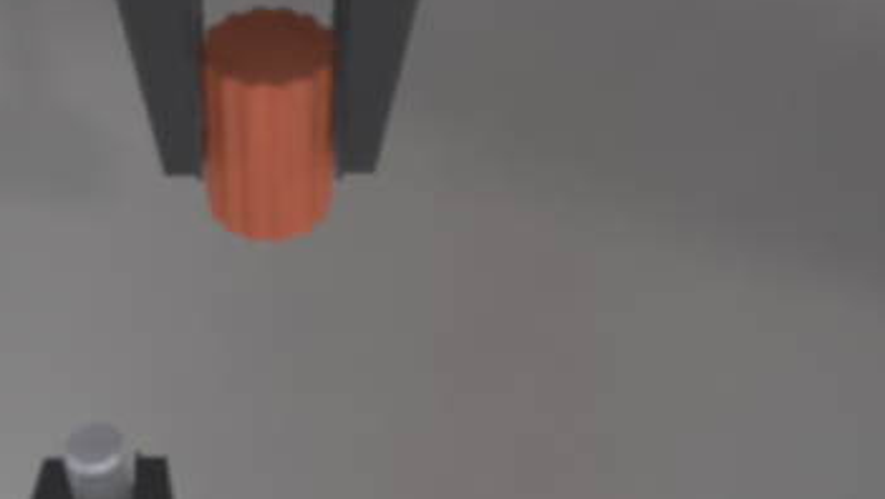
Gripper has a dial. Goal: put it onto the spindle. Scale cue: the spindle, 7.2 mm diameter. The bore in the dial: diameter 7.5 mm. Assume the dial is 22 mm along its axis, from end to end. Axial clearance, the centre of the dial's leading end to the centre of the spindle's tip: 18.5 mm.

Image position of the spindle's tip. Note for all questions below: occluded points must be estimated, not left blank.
[93, 445]

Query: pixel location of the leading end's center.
[270, 199]

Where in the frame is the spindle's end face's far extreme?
[92, 425]

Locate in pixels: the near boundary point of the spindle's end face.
[94, 465]

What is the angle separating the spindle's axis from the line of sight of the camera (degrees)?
39 degrees

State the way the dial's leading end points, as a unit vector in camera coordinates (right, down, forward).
[-0.01, 0.60, 0.80]

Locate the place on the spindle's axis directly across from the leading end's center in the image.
[71, 334]

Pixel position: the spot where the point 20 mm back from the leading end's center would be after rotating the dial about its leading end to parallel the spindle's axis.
[267, 54]

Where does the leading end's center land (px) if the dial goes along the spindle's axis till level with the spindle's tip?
[272, 312]

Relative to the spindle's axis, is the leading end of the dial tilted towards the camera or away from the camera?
Away

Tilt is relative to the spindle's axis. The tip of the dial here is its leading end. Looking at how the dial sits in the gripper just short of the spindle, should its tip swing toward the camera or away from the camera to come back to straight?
Its tip should swing 3° toward the camera.

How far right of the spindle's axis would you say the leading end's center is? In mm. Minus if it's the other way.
22.9

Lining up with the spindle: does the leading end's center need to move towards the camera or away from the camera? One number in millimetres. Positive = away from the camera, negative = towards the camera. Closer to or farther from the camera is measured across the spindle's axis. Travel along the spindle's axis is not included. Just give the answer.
-18.1
